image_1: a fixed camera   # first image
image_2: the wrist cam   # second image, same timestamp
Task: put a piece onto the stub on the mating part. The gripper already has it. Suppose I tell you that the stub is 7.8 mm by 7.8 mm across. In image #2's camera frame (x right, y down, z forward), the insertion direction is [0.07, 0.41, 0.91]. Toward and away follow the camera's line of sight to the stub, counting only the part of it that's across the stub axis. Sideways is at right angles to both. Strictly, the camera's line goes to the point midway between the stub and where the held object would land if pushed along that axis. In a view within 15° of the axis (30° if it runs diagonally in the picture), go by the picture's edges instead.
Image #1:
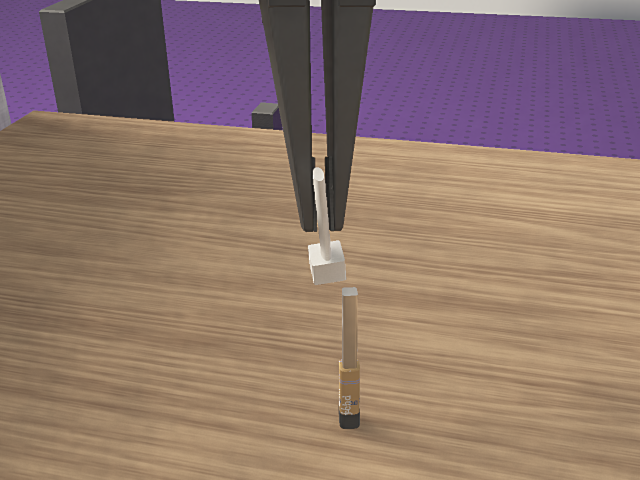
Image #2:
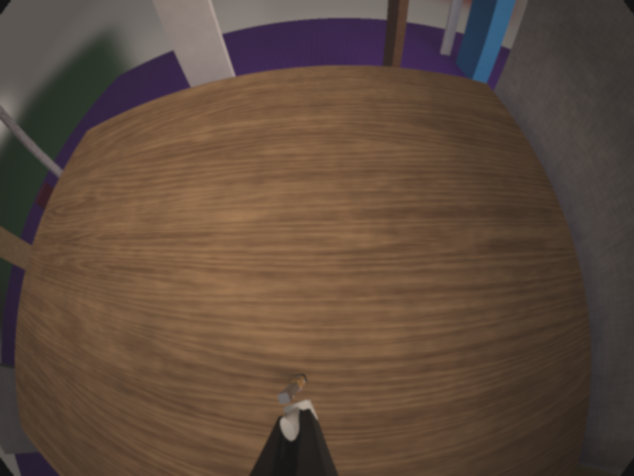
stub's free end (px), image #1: (349, 291)
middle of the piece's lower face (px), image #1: (327, 272)
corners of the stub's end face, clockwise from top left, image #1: (341, 287), (356, 287), (358, 295), (342, 296)
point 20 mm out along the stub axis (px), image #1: (349, 258)
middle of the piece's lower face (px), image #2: (302, 412)
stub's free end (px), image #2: (283, 398)
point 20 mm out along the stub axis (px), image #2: (277, 405)
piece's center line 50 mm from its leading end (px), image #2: (291, 424)
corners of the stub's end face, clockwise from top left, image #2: (277, 394), (287, 392), (290, 402), (280, 404)
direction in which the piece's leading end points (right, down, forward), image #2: [0.05, 0.56, 0.82]
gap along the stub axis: 4.1 mm
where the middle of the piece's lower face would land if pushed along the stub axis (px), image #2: (303, 411)
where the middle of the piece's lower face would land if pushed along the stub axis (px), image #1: (328, 279)
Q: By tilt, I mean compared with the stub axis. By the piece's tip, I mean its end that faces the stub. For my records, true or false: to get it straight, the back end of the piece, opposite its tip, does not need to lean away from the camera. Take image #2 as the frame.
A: False
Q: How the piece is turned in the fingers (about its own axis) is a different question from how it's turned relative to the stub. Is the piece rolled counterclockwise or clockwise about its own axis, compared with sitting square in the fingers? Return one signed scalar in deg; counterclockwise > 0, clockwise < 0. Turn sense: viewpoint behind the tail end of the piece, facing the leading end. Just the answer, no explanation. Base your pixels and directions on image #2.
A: 1
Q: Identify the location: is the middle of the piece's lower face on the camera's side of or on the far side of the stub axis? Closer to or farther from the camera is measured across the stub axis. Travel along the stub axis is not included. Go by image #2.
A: far side
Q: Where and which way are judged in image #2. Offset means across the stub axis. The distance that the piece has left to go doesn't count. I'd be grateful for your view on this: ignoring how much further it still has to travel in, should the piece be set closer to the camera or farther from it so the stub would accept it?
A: closer
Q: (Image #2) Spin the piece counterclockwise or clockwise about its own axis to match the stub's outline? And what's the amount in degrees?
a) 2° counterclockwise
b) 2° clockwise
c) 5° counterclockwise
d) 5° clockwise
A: d
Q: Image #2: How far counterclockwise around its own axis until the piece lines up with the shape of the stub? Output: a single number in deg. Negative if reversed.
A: -5
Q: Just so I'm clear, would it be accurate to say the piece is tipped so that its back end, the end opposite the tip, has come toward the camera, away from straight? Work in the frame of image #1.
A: Yes
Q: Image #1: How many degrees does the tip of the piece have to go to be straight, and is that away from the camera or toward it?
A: 10°, toward the camera
